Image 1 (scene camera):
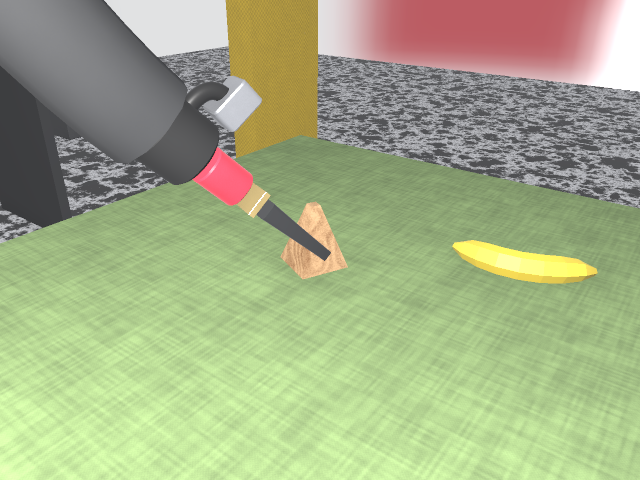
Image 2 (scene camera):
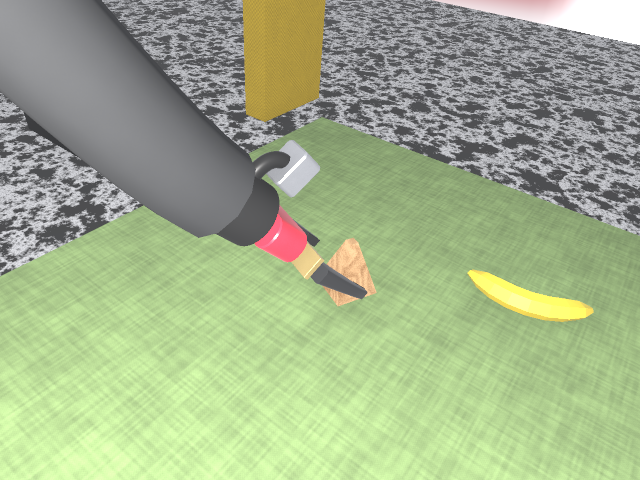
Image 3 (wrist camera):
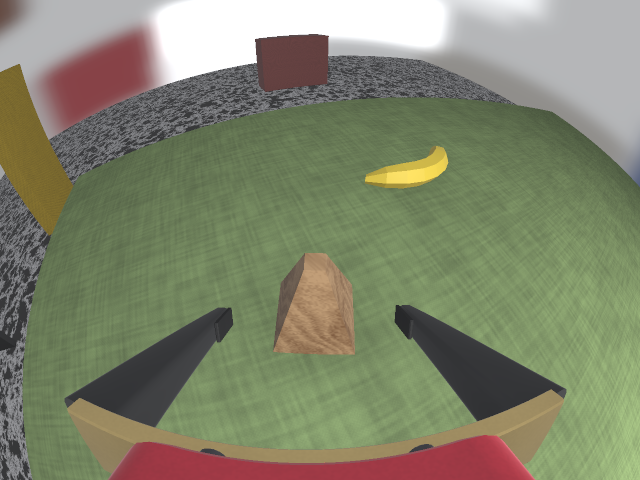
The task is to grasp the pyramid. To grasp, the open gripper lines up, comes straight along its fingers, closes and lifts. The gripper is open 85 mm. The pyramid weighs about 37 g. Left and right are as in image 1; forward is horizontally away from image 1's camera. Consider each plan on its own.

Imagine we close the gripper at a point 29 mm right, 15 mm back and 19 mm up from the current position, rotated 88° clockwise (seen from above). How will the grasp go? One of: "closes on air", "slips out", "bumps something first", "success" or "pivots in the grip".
closes on air

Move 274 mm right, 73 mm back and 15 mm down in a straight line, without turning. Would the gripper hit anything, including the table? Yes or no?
Yes

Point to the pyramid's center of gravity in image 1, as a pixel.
(313, 245)

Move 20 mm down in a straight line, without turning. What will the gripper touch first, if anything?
Nothing

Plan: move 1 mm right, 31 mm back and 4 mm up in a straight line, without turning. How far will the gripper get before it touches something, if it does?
All the way

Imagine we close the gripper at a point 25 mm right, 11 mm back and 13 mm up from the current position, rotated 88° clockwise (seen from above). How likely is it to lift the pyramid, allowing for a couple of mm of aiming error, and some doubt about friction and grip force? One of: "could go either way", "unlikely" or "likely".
could go either way
